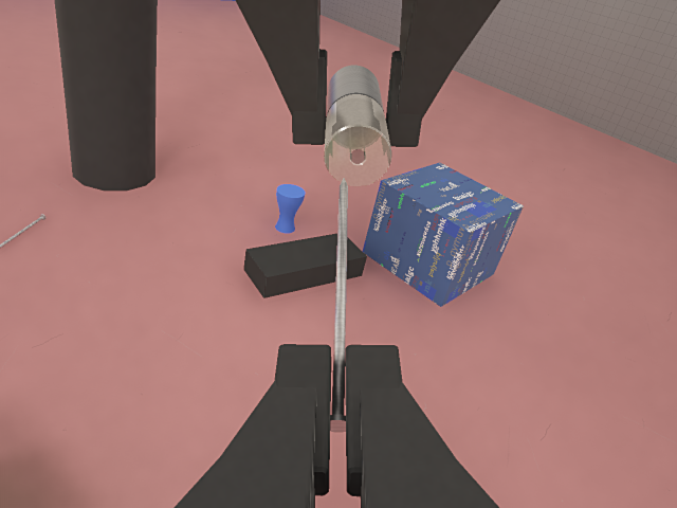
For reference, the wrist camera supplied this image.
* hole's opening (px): (357, 157)
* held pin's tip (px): (343, 178)
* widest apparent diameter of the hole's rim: 16 px
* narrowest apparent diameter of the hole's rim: 14 px
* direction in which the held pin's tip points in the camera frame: [0.04, -0.74, 0.67]
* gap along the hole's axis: 6 mm
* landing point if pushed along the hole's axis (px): (343, 168)
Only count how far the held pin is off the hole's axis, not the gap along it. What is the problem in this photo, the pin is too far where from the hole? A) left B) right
A
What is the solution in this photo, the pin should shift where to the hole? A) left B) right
B
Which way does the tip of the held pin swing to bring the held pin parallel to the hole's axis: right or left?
left
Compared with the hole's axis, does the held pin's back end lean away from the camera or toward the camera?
away
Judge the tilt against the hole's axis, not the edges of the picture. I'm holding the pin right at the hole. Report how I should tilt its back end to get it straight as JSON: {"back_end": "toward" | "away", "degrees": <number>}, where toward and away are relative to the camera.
{"back_end": "toward", "degrees": 13}
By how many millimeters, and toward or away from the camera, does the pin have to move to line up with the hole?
3 mm toward the camera.
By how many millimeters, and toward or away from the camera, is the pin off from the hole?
3 mm away from the camera.
